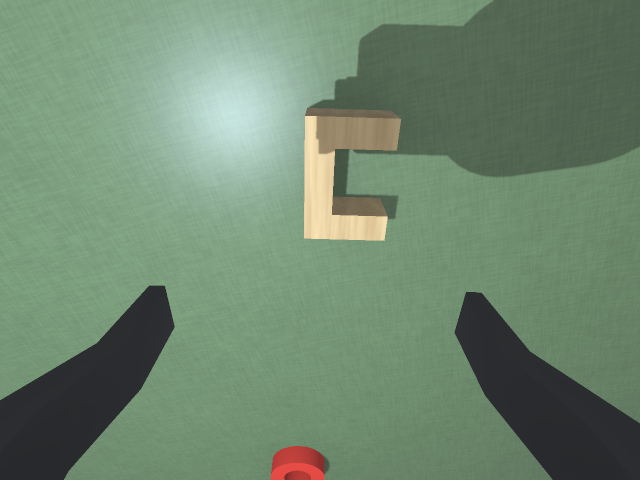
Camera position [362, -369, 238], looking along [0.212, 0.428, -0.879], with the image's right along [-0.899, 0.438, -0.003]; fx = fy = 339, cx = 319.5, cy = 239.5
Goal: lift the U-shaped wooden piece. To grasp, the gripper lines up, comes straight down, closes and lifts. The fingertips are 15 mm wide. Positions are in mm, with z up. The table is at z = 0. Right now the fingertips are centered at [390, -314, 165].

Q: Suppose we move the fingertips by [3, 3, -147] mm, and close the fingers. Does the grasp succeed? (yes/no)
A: yes

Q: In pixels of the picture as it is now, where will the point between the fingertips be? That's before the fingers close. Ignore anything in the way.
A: [317, 169]

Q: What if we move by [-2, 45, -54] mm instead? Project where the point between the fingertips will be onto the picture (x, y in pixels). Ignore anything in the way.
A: [363, 300]

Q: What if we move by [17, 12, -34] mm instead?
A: [292, 287]

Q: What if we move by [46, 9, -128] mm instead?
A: [260, 213]

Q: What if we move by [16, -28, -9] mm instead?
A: [218, 236]
